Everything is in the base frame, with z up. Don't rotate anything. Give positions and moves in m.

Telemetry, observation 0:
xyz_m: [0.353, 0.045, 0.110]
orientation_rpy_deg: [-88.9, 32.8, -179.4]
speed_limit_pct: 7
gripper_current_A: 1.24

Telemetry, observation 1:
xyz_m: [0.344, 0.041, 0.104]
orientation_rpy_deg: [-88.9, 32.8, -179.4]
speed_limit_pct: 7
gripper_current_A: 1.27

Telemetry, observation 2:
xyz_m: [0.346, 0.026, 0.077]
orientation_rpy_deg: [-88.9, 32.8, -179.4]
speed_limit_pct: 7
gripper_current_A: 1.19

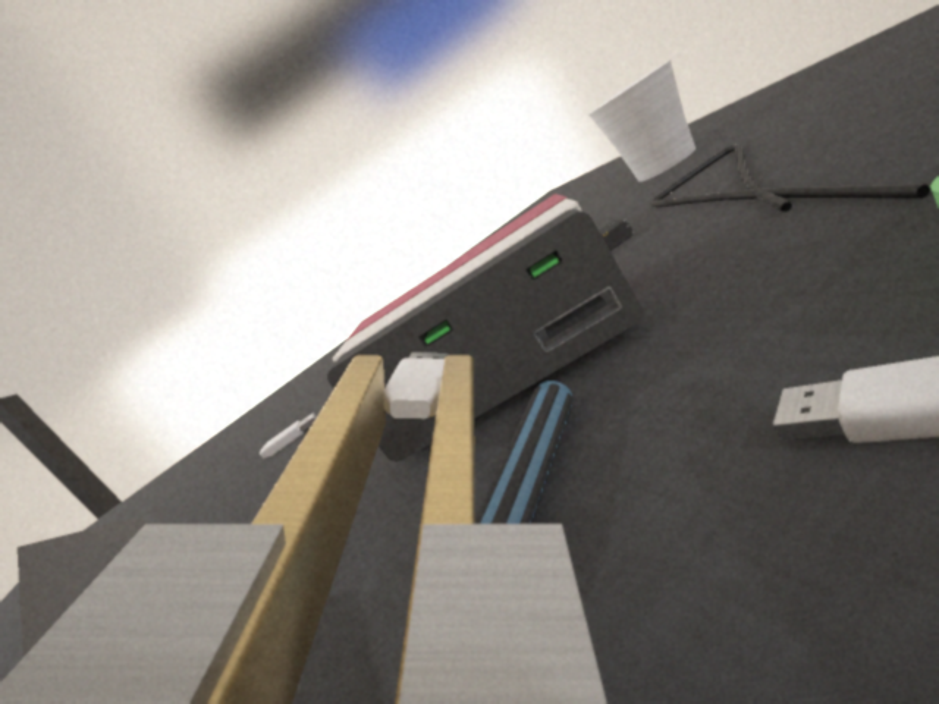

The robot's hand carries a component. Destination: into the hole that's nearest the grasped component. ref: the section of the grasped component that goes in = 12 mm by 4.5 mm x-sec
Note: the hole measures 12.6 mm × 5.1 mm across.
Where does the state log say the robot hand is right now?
[0.346, 0.026, 0.077]
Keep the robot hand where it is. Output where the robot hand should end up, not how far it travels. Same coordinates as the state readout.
[0.346, 0.026, 0.077]
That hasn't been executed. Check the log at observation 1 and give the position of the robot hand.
[0.344, 0.041, 0.104]
